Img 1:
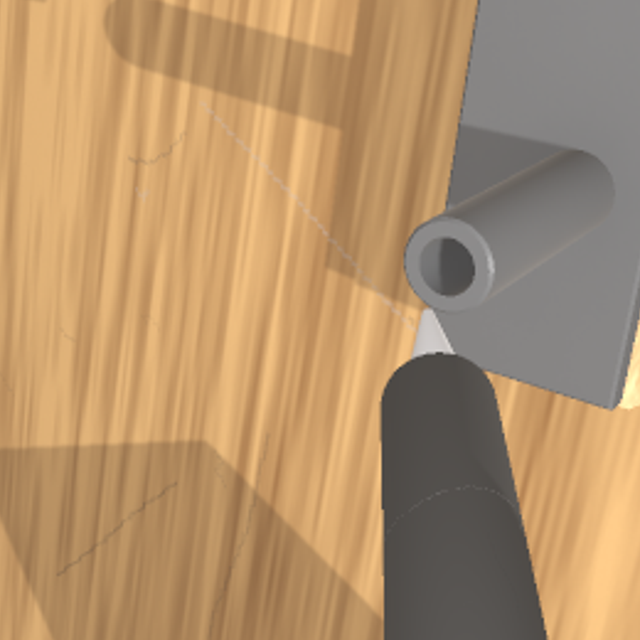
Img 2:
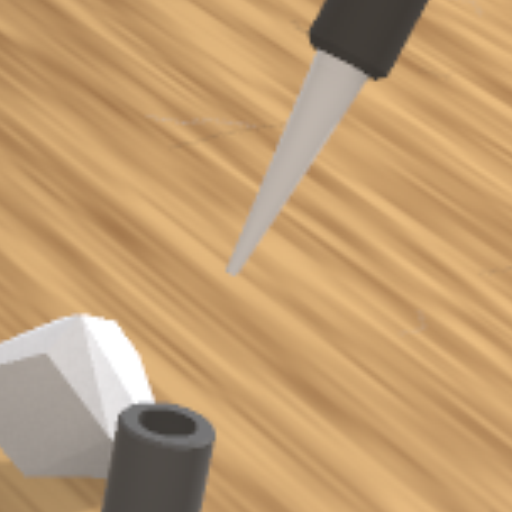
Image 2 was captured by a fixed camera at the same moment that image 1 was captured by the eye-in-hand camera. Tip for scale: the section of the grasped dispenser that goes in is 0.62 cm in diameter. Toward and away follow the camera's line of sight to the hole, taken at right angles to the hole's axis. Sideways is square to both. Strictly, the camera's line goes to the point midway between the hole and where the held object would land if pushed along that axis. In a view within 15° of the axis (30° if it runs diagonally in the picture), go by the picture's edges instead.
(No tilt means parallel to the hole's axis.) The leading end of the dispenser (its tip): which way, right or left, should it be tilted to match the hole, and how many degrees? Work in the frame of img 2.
Right, 17°
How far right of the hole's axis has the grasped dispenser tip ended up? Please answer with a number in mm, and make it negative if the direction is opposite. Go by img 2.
3.7
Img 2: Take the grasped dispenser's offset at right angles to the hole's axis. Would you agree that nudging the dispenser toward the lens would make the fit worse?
No
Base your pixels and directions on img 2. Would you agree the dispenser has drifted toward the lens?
No
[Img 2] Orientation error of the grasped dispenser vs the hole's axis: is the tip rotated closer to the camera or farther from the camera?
closer
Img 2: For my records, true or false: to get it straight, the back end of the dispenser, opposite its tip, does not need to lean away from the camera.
True
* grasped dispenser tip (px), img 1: [428, 314]
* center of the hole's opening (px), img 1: [446, 266]
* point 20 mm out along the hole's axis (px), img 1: [361, 317]
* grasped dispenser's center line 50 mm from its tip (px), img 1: [452, 526]
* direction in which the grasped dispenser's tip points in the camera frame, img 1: [0.00, -0.35, 0.94]
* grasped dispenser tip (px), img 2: [230, 274]
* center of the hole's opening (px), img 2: [167, 422]
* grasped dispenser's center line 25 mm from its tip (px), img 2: [342, 65]
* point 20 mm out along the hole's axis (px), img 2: [199, 252]
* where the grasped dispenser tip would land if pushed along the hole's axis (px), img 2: [203, 413]
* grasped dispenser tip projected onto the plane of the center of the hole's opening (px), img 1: [494, 272]
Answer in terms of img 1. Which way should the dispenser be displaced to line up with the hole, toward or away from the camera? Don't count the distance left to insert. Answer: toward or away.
away
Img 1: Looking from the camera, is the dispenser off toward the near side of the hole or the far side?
Near side
